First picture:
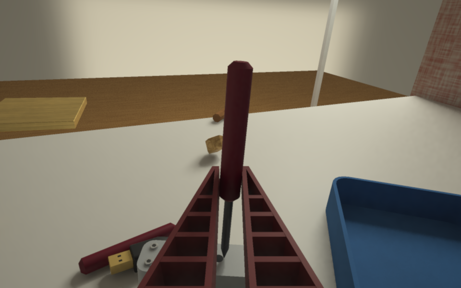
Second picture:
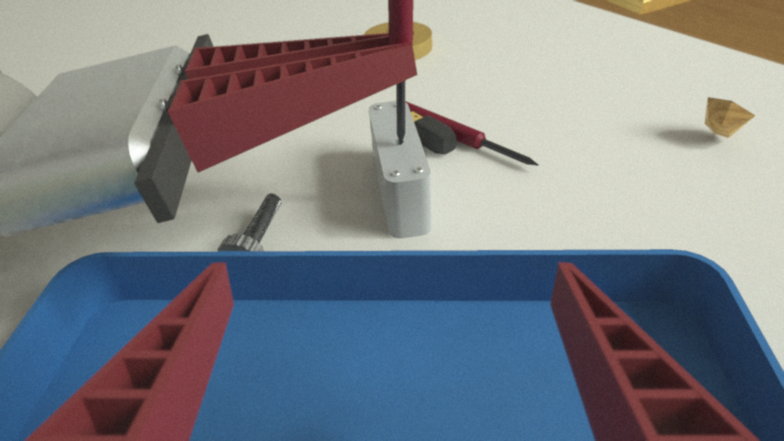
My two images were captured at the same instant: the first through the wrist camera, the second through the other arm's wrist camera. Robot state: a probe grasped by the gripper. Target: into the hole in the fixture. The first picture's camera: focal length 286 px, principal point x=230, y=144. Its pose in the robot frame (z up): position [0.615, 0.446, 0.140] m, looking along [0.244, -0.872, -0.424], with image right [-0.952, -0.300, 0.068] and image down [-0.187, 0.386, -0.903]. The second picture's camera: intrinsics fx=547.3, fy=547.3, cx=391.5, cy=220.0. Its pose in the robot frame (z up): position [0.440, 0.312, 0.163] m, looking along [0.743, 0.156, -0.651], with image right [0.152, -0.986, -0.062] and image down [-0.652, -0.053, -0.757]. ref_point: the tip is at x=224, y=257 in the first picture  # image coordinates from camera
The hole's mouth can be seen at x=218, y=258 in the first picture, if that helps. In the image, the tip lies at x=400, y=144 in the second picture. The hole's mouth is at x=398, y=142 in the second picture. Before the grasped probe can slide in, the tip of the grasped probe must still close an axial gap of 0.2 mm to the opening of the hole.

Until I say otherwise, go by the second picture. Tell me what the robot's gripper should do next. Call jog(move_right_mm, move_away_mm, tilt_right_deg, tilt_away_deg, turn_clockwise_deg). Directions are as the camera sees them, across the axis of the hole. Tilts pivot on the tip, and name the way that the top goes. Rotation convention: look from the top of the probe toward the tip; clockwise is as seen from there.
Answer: jog(-1.0, 2.5, -3, 0, 0)
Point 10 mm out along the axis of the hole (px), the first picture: x=219, y=242
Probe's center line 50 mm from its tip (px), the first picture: x=232, y=165
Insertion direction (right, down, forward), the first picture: [-0.07, 0.90, 0.42]
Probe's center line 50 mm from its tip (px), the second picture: x=400, y=33
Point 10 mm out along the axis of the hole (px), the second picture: x=397, y=122
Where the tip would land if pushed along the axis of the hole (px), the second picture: x=400, y=144
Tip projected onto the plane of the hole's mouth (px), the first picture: x=224, y=257
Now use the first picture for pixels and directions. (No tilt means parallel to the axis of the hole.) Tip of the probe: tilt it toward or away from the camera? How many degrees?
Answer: Away, 3°
